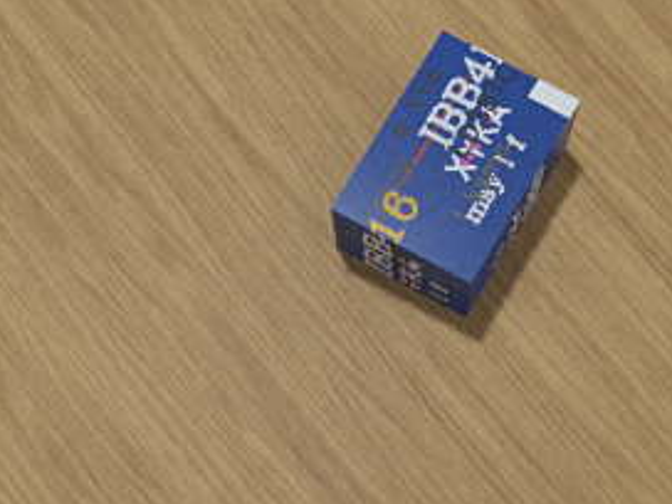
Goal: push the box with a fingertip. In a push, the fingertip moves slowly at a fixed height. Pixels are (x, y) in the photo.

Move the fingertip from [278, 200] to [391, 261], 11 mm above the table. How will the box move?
It slides, and turns counterclockwise by about 40° (seen from above).
